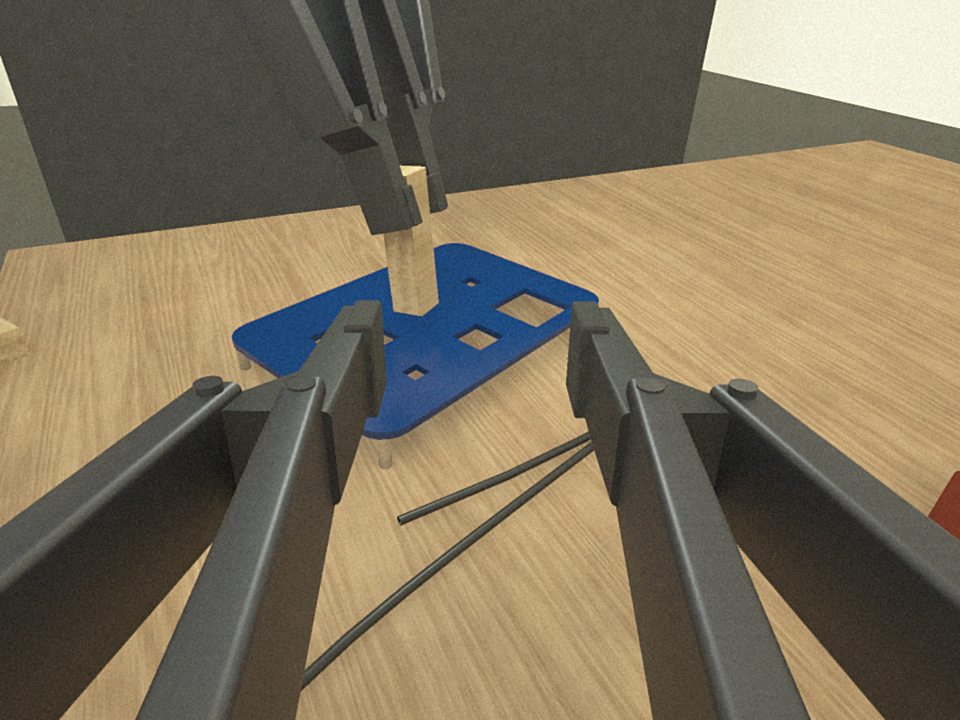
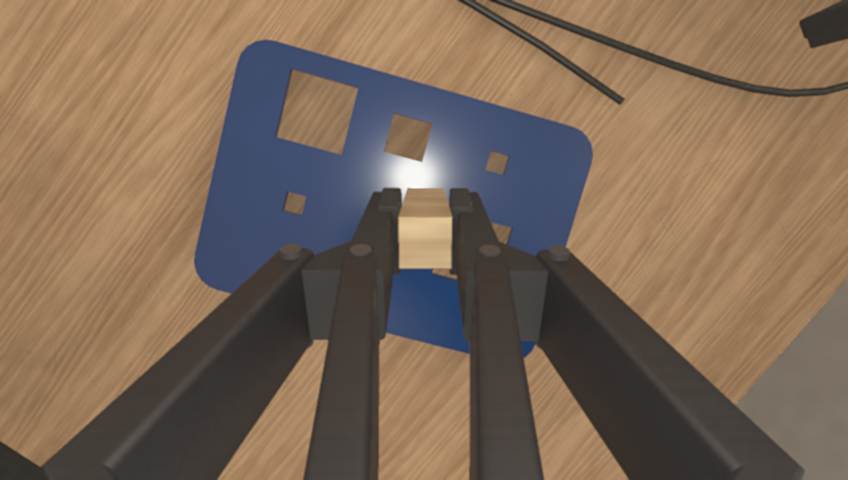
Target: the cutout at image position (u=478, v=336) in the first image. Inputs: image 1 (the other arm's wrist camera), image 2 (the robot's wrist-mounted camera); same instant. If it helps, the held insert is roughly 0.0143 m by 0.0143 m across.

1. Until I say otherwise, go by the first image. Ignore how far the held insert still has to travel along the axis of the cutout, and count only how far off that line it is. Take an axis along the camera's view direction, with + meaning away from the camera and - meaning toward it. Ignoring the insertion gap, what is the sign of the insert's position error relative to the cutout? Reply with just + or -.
+
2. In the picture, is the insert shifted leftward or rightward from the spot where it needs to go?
It's shifted leftward.
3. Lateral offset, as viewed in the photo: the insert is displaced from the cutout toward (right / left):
Left
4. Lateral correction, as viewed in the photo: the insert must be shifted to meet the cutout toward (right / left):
Right
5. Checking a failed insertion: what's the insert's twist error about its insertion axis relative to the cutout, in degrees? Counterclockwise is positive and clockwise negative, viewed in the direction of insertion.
15°
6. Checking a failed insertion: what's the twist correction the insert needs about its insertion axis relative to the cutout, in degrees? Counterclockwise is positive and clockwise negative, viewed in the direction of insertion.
-15°
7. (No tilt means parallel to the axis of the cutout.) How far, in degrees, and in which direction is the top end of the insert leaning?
5° to the left
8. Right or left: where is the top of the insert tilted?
left
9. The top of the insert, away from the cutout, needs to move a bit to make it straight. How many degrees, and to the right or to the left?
5° to the right
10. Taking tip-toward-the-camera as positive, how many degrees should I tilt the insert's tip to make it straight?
-4 degrees
